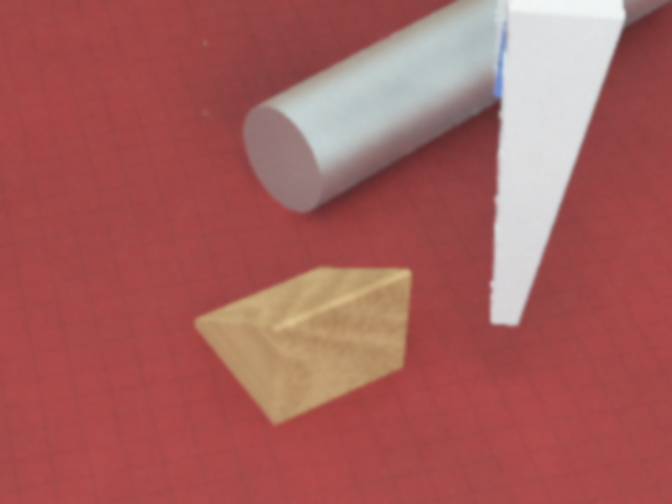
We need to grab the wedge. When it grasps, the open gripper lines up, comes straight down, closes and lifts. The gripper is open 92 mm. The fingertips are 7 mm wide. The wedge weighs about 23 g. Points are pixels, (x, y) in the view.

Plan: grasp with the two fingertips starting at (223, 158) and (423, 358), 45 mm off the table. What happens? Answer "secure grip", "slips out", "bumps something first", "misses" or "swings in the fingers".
misses
